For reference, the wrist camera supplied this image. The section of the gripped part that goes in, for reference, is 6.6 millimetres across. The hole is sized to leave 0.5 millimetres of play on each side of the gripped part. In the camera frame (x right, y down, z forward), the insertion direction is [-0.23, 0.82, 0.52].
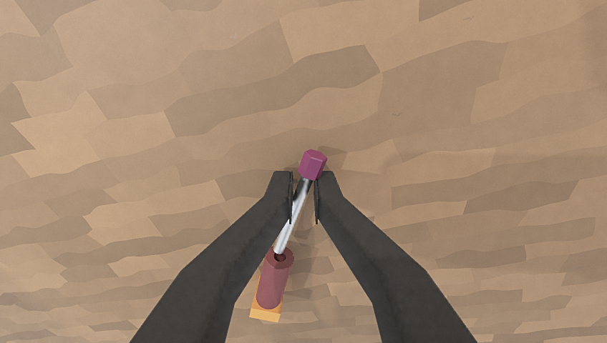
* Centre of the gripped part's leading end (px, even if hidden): (278, 250)
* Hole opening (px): (279, 256)
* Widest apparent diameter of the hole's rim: 13 px
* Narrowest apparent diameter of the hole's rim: 10 px
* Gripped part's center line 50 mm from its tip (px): (305, 182)
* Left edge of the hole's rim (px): (273, 254)
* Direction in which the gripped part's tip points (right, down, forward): [-0.32, 0.83, 0.46]
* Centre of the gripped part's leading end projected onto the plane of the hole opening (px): (276, 255)
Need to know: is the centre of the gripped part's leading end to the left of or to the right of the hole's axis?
Left
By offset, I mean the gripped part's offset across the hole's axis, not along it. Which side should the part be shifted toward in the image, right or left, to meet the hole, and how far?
Right, 2 mm
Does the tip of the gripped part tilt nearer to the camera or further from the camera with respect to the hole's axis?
Nearer
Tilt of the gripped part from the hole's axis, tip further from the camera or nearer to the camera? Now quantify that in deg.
Nearer, 4 deg
